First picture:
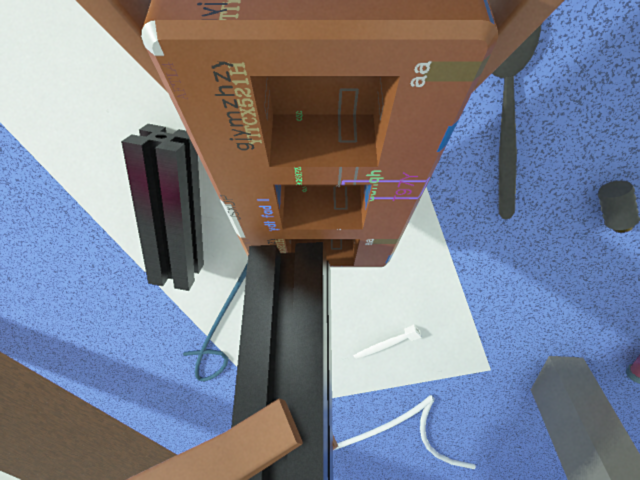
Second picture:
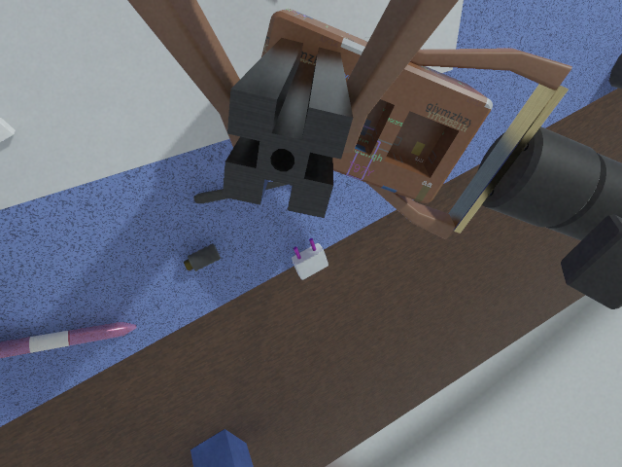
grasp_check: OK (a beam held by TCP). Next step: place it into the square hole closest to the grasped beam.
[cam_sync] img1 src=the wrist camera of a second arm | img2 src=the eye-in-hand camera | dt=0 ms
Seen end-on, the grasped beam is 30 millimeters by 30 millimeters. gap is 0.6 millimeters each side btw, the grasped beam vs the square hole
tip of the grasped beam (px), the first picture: (293, 258)
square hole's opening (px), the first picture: (322, 253)
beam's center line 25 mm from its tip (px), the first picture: (290, 315)
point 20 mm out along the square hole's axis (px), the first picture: (322, 296)
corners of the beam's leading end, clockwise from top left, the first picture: (249, 245), (323, 241), (330, 269), (268, 272)
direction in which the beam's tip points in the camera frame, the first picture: [0.00, -0.90, 0.44]
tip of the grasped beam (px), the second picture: (304, 77)
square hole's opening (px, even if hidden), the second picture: (289, 95)
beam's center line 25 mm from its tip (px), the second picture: (301, 88)
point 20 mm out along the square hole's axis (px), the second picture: (284, 105)
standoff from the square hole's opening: 4 mm
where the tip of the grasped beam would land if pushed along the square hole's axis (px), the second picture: (305, 75)
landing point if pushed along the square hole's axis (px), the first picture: (293, 249)

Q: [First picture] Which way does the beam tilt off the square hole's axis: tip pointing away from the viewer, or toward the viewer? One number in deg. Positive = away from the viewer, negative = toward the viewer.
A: 1

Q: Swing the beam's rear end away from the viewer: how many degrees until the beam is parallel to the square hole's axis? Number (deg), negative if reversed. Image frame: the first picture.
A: 1

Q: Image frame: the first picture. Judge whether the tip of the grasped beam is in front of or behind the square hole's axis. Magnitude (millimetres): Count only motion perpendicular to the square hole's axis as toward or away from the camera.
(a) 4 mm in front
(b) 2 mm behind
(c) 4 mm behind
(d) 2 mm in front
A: a

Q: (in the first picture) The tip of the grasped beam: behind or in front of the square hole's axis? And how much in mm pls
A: 4 mm in front

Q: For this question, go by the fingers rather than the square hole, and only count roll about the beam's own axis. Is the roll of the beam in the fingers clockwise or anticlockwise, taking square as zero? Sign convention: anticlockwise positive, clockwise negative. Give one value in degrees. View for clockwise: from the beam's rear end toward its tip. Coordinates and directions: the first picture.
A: -11

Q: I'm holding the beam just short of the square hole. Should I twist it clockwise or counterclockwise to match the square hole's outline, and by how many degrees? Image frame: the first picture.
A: Clockwise, 7 degrees.

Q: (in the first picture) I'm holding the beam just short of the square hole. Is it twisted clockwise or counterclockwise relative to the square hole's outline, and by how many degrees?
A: Counterclockwise, 7 degrees.

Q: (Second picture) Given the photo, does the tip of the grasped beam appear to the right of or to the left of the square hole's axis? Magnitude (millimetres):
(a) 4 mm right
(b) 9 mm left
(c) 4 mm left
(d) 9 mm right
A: d

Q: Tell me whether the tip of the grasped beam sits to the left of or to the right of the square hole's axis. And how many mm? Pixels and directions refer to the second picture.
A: 9 mm right

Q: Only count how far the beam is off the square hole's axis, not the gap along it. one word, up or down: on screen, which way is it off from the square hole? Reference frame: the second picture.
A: up

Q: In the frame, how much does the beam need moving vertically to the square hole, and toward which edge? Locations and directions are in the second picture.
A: 10 mm, toward the bottom edge
